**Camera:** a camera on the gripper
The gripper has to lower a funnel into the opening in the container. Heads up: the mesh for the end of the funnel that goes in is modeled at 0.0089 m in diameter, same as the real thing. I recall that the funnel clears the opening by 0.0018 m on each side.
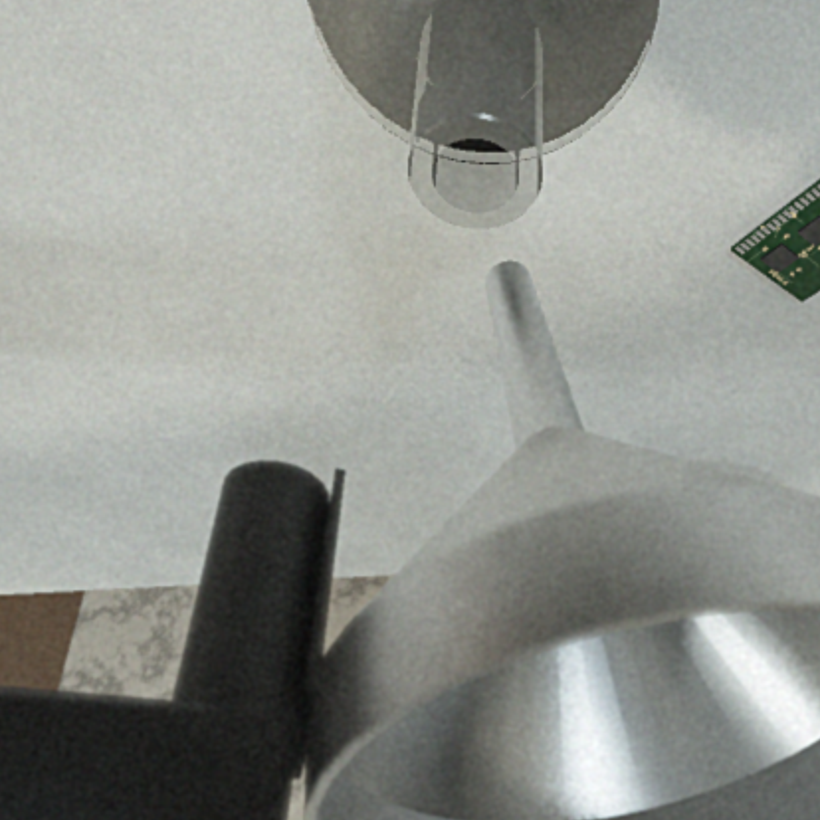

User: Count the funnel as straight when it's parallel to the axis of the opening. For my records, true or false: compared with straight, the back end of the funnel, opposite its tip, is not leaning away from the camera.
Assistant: True
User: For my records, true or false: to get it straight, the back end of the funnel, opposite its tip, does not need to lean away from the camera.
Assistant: False
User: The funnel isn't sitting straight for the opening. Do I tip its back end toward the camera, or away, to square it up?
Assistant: Away
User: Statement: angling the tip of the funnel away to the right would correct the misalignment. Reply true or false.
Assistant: true
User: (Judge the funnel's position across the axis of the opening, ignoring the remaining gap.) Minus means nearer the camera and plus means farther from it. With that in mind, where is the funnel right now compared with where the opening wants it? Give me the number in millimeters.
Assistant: +12.2 mm
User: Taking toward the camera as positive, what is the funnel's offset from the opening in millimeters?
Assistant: -12.2 mm
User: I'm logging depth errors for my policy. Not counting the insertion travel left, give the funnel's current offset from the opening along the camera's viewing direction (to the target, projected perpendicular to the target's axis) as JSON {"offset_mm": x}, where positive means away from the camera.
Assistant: {"offset_mm": 12.2}
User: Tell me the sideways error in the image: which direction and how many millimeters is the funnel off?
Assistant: Right, 5.3 mm
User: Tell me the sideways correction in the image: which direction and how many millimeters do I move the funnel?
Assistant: Left, 5.3 mm
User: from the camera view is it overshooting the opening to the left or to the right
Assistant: to the right
